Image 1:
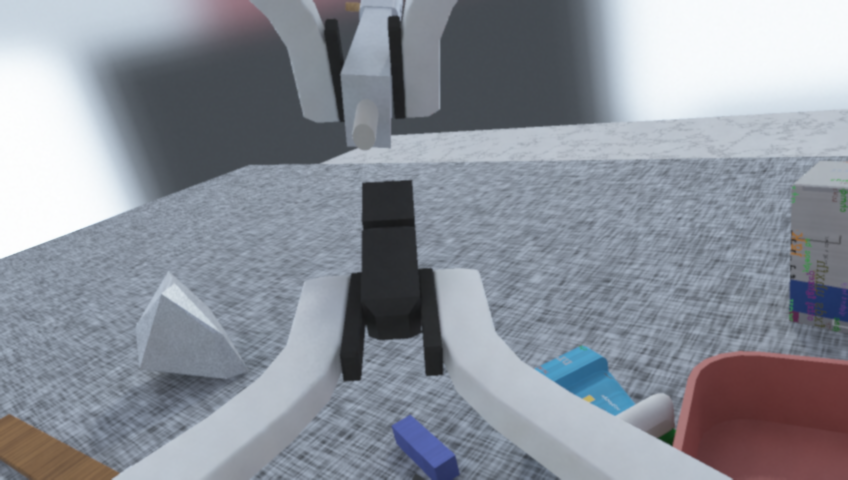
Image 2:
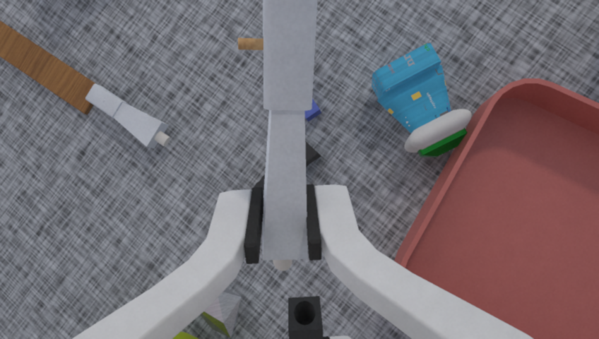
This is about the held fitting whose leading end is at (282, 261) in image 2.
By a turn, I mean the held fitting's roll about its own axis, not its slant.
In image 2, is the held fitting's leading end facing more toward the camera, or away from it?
Away
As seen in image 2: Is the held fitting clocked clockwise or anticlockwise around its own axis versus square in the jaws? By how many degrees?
3 degrees anticlockwise
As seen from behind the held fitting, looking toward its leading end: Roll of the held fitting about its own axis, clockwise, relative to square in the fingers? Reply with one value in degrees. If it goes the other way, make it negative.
-3
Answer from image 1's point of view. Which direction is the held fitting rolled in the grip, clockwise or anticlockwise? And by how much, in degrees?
3 degrees clockwise
